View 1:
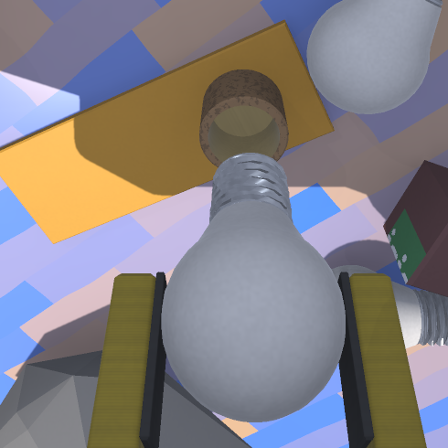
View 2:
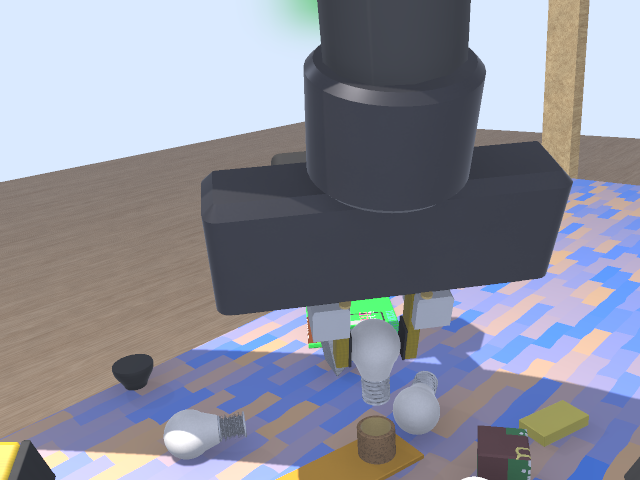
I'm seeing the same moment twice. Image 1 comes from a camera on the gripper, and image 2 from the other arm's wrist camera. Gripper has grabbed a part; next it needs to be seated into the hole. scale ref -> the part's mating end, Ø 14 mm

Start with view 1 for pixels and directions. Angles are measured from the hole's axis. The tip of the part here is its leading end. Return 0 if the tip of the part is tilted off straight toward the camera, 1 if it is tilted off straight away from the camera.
0
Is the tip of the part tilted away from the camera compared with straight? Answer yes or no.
no
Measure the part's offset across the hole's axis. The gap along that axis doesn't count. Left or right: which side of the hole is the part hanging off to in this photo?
right
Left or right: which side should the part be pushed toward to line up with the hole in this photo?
left
